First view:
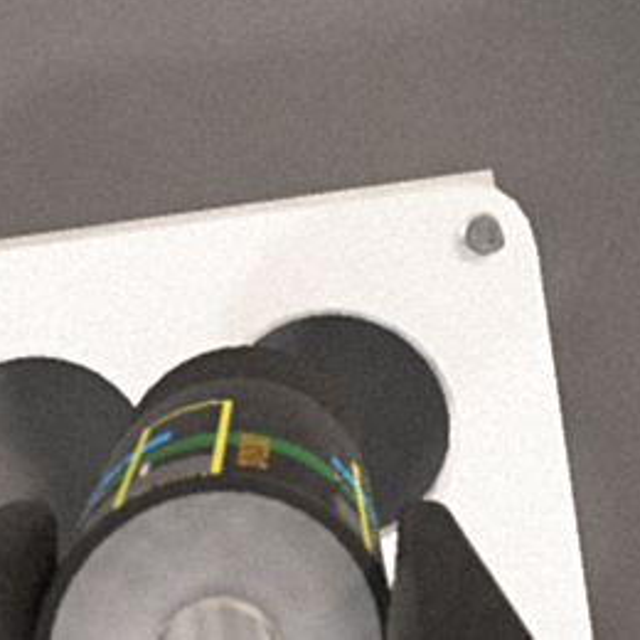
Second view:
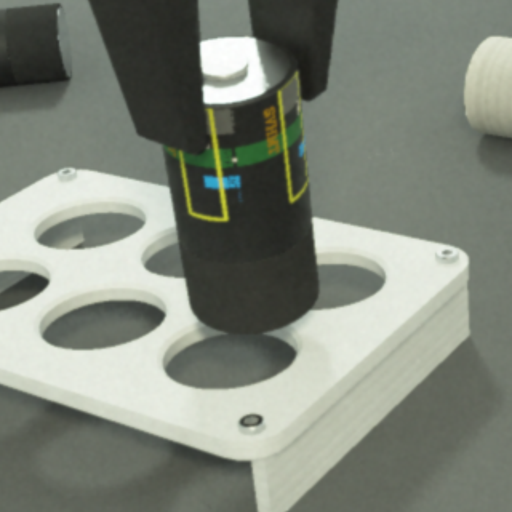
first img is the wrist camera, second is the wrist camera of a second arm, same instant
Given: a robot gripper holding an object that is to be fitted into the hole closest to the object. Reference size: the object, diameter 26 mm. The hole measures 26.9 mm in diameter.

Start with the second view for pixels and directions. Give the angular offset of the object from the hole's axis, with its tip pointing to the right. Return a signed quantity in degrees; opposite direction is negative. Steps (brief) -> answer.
Tip at (254, 294)
50 mm back along its center line: (223, 69)
If it were straight, that would be at (224, 52)
The difference has a component of 2.9 px to the left
At about 5.62 px/mm, that's 2.9 / 5.62 = 0.5 mm
Its back end leans asin(0.5 / 50) = 1° that way, so its tip points to the right
Answer: 1

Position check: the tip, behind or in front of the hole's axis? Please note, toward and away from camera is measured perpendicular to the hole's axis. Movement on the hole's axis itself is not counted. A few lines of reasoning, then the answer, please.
The second view: tip at (254, 294), hole at (229, 350)
The first view: tip at (240, 469), hole at (330, 435)
Let g be the gap along the axis, d the offset away from the second view's camera, and s the offset to the right in the second view
s ≈ 6.2 mm
In the second view it looks 10.2 mm out along the axis: 0.86 g + 0.5 d - 0.01 s = 10.2
In the first view it looks 5.2 mm out along the axis: 0.35 g + 0.82 d - 0.46 s = 5.2
Solving: g = 8.3 mm, d = 6.3 mm
Answer: Behind

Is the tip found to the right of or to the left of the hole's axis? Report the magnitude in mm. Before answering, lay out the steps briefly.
Tip at (254, 294), hole at (229, 350)
Gap along the axis ≈ 8.1 mm
Pushed straight in, it lands at (258, 330)
Its miss has a component of 31.4 px to the right
Scale that way ≈ 5.05 px/mm
Offset = 31.4 / 5.05 = 6.2 mm
Answer: 6.2 mm right

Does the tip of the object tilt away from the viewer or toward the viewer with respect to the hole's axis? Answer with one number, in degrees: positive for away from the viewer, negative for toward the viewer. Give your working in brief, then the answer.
Tip at (254, 294)
50 mm back along its center line: (223, 69)
If it were straight, that would be at (224, 52)
The difference has a component of 13.9 px toward the viewer
At about 1.84 px/mm, that's 13.9 / 1.84 = 7.6 mm
Its back end leans asin(7.6 / 50) = 9° that way, so its tip points away from the viewer
Answer: 9
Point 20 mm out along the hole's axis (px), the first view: (314, 509)
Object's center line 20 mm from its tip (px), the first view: (233, 528)
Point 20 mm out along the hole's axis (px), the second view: (217, 259)
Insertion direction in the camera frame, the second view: [0.09, 0.87, 0.49]
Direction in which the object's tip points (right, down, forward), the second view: [0.08, 0.79, 0.61]
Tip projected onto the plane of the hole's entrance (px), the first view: (250, 441)

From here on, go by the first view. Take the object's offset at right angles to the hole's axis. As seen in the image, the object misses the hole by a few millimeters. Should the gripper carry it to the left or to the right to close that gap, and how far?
To the right, 8.4 mm

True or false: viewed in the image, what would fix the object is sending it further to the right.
True
